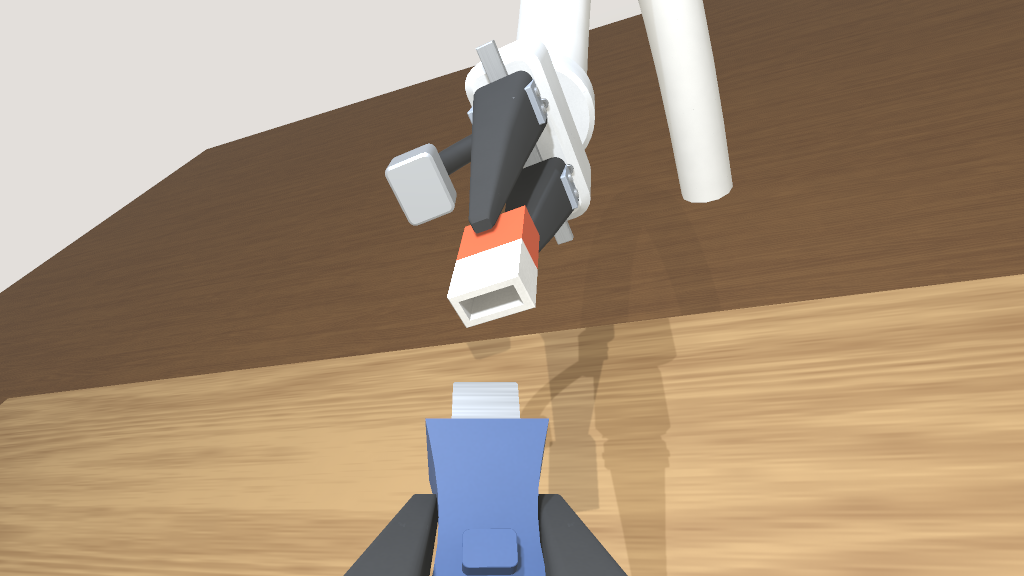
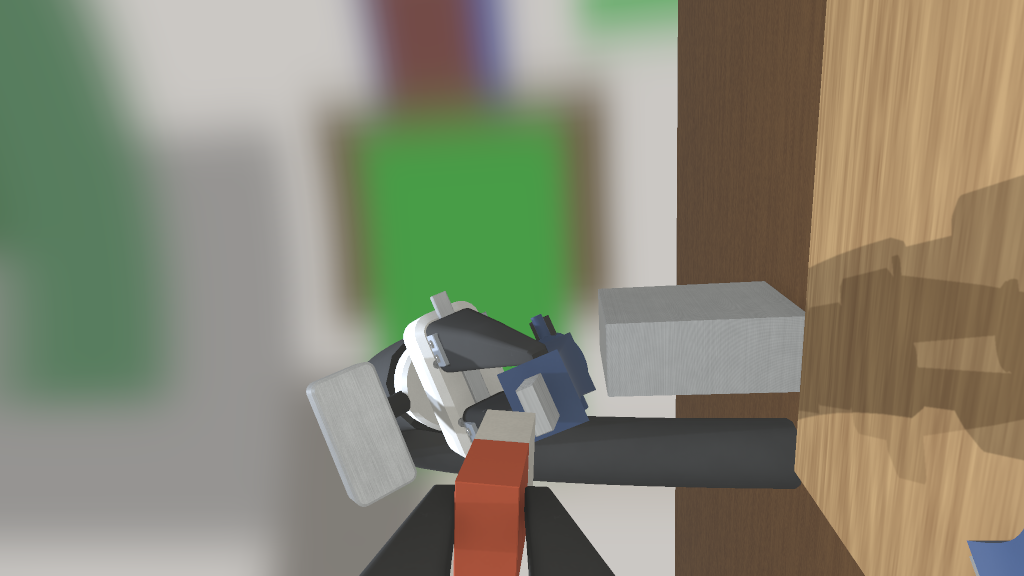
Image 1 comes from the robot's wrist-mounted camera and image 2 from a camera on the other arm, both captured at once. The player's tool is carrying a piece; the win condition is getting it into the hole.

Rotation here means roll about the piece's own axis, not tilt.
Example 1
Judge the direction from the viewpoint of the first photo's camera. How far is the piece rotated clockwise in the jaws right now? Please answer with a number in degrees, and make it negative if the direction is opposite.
1

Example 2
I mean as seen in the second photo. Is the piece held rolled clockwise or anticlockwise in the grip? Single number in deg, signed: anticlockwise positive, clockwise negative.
1
